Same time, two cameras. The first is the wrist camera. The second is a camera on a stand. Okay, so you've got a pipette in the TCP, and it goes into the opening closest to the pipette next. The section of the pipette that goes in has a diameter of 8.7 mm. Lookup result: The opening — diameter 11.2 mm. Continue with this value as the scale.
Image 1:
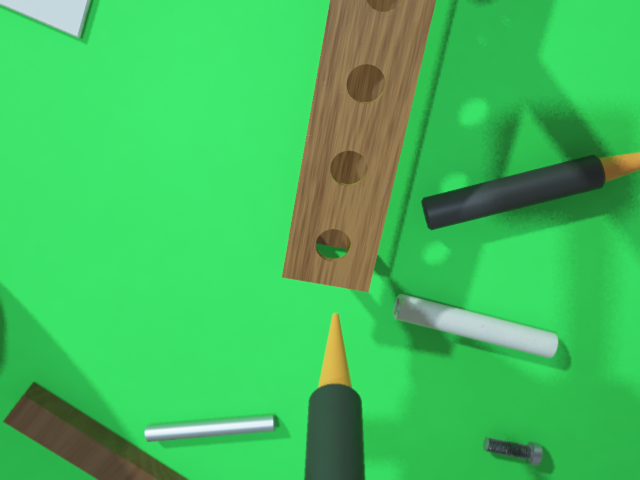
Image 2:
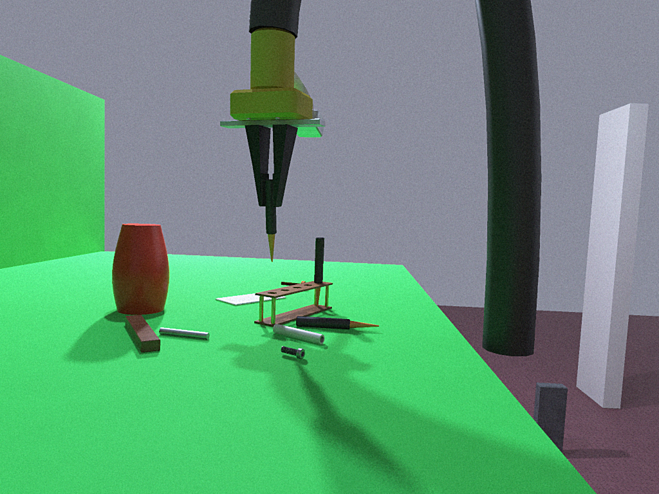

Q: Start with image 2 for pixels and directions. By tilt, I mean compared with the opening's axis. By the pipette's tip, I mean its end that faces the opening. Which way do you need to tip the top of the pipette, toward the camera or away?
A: away
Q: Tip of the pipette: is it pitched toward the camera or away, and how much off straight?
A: Away, 6°
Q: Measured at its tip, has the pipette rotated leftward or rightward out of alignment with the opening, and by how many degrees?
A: Rightward, 3°
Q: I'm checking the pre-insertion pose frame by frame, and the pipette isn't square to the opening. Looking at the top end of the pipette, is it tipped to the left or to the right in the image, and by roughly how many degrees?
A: To the left, about 3°
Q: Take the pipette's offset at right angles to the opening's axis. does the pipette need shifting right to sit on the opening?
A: yes
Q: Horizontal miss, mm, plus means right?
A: -1.4 mm
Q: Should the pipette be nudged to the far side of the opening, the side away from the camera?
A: Yes
